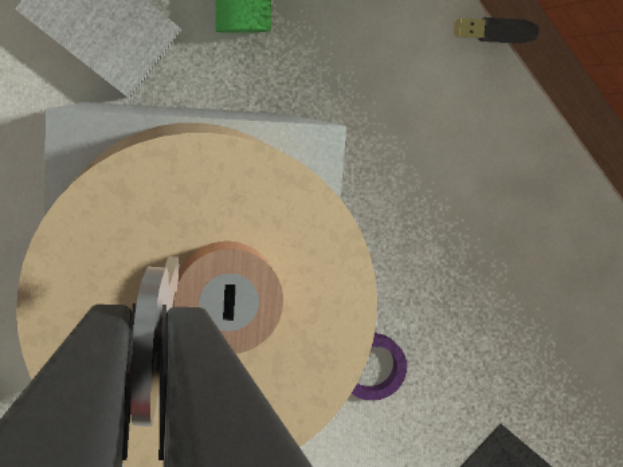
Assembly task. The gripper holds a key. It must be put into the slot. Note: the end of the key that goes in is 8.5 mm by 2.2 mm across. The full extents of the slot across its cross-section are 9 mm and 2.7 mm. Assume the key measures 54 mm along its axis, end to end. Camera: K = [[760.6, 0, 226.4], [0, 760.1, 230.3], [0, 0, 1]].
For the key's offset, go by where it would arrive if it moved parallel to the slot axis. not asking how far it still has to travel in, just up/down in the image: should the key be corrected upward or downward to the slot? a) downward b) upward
a
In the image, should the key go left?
No
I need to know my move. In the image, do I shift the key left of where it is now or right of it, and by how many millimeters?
Right of it, 13.4 mm
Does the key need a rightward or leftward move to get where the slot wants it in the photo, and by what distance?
Rightward, 13.4 mm
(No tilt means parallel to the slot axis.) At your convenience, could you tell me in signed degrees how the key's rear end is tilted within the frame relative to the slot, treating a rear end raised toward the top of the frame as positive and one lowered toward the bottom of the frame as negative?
-4°
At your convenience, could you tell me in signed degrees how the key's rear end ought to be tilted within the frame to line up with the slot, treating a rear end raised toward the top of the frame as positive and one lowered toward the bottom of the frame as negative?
+4°
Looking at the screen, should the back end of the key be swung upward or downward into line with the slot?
upward
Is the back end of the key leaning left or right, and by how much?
Left, 7°
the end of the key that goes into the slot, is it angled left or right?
right
